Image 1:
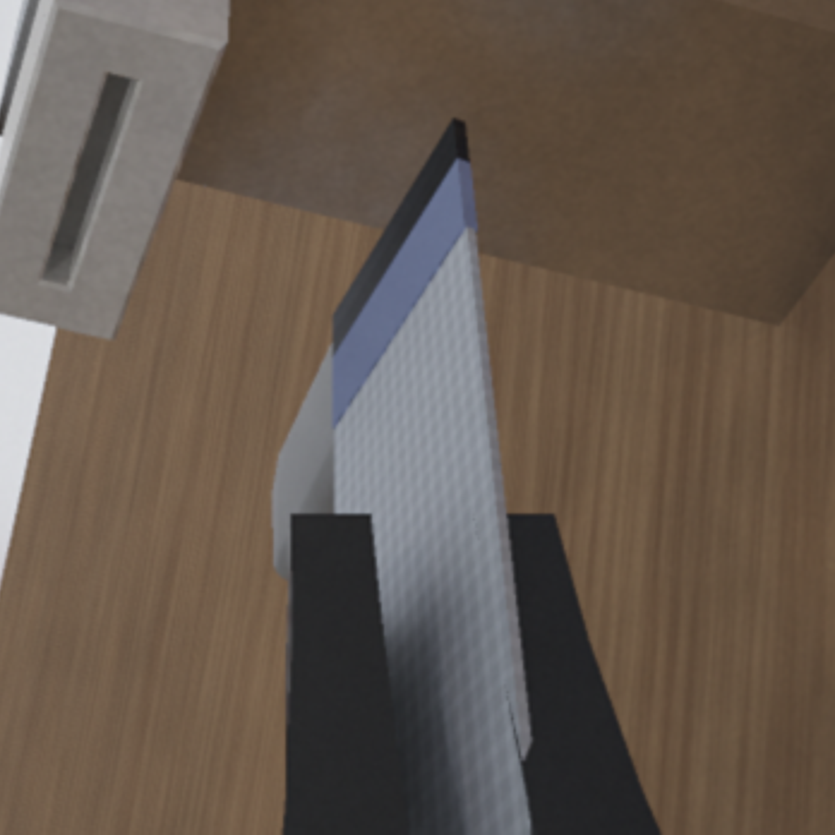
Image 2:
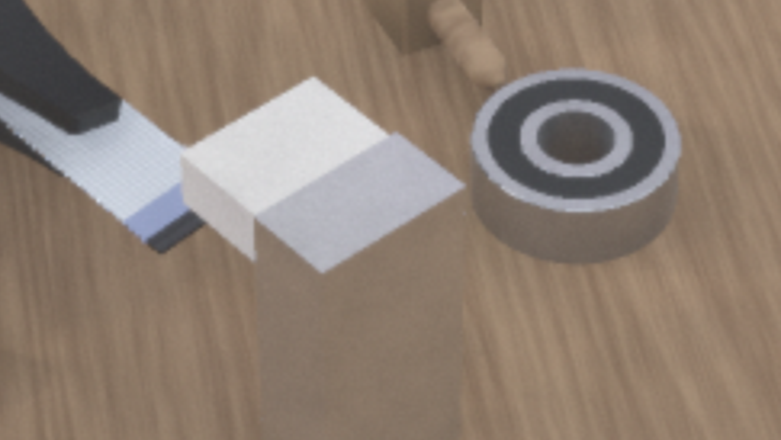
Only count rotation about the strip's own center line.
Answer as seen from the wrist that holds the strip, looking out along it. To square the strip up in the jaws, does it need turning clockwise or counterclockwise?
counterclockwise
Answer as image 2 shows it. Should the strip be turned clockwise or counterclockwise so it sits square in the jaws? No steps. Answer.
clockwise
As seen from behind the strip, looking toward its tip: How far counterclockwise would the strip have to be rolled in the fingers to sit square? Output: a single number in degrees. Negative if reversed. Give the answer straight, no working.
21
